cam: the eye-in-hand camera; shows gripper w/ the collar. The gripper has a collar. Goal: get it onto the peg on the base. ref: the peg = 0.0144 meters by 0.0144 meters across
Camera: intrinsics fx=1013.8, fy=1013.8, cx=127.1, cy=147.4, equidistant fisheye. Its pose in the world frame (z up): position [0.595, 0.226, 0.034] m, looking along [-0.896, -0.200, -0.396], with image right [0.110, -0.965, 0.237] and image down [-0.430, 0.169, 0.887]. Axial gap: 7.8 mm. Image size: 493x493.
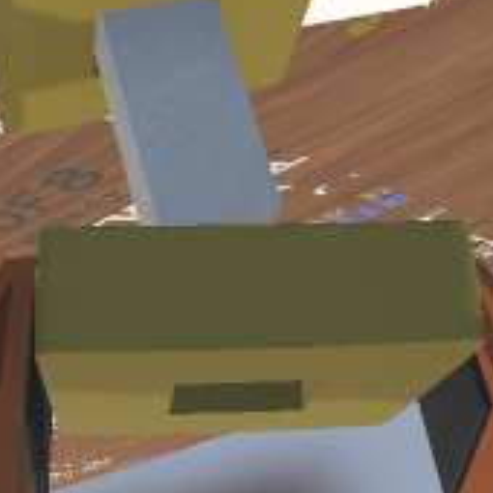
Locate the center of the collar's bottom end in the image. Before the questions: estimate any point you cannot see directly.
x=238, y=293

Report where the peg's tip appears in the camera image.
x=214, y=238

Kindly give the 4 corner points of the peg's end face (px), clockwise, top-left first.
x=160, y=231, x=282, y=203, x=261, y=245, x=151, y=270

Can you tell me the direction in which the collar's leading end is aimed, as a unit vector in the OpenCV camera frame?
[-0.02, -0.90, 0.44]

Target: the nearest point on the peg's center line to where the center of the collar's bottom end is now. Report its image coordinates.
x=232, y=300

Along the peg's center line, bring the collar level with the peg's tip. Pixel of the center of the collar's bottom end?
x=220, y=230

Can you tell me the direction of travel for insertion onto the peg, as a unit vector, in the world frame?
[0.00, 0.00, -1.00]

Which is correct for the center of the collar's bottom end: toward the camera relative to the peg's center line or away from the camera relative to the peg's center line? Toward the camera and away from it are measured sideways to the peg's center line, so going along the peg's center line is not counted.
toward

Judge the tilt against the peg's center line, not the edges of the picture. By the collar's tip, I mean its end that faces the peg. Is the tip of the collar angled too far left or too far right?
Too far right

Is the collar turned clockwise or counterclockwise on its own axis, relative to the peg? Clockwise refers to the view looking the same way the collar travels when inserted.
counterclockwise

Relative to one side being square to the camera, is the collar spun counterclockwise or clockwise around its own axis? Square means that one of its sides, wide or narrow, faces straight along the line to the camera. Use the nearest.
clockwise

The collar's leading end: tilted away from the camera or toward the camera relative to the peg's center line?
away

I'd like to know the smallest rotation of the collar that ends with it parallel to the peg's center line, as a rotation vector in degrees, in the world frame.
[13, -1, 0]
